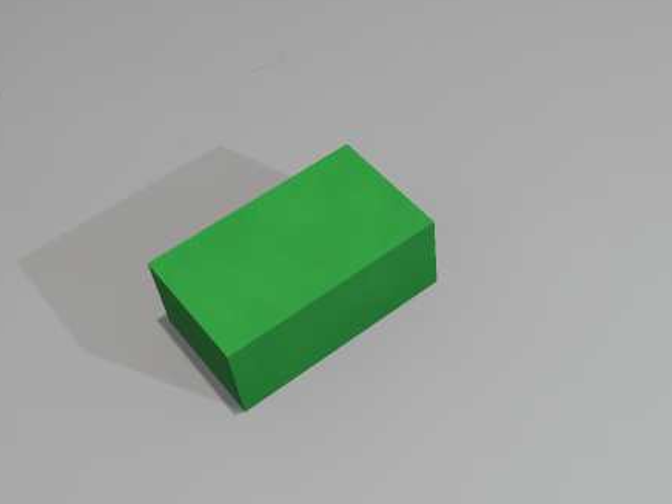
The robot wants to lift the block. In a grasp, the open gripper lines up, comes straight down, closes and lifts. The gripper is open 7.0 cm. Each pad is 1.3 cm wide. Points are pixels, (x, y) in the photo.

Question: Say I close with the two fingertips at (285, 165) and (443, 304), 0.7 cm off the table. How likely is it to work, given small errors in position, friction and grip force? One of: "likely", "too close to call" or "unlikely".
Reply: likely
